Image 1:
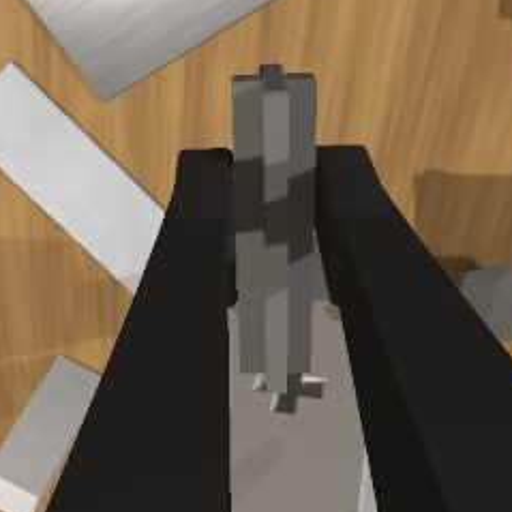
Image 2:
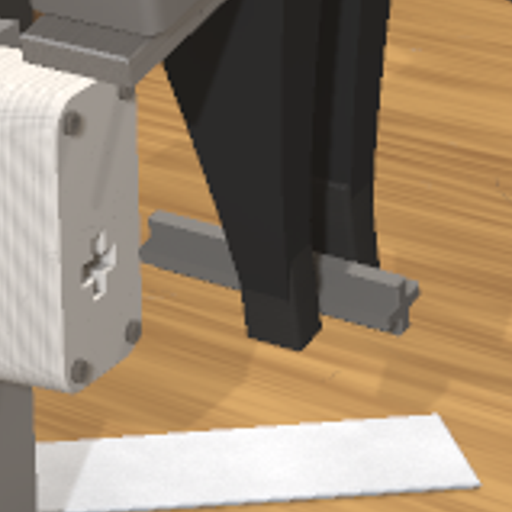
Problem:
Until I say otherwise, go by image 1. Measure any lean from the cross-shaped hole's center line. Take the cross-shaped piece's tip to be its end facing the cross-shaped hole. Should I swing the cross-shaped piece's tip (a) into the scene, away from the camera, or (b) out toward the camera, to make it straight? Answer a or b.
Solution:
a
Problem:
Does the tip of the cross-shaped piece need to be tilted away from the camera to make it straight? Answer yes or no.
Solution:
yes
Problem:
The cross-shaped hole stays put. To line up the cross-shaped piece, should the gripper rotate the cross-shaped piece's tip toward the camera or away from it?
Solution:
Rotate the tip 2° away from the camera.
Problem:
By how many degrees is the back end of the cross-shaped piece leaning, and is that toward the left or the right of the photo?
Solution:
6°, toward the right.
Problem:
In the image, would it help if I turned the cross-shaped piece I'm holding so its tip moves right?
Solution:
Yes
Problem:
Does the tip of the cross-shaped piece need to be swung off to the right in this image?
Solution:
Yes.
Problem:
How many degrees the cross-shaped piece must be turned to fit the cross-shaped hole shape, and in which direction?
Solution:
16° clockwise
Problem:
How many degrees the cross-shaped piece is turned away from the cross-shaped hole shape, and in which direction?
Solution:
16° counterclockwise
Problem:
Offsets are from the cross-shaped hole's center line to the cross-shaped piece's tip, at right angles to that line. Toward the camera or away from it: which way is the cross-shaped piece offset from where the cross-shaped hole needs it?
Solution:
Toward
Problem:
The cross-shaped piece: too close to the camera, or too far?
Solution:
Too close
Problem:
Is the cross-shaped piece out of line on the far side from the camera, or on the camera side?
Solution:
On the camera side, 7.6 mm.
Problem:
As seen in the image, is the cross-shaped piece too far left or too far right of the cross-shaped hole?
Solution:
Too far left
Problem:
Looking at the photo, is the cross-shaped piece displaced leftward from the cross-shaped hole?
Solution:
Yes
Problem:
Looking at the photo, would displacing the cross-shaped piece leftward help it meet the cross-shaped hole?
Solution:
No
